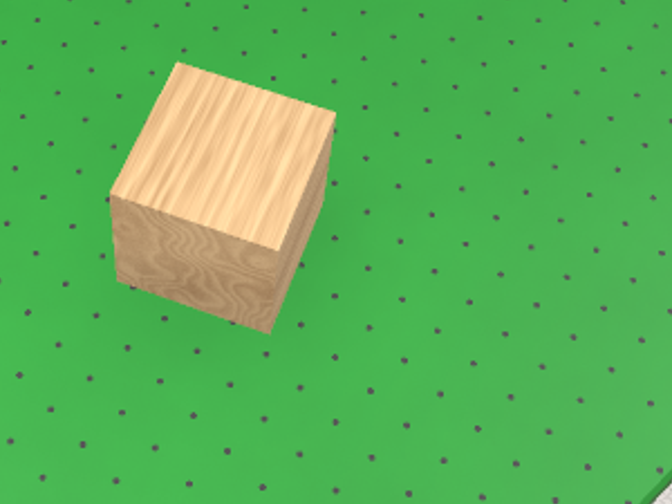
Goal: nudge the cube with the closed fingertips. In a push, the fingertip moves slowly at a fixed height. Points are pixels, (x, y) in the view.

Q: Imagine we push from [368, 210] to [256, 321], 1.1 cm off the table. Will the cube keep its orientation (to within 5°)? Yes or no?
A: No
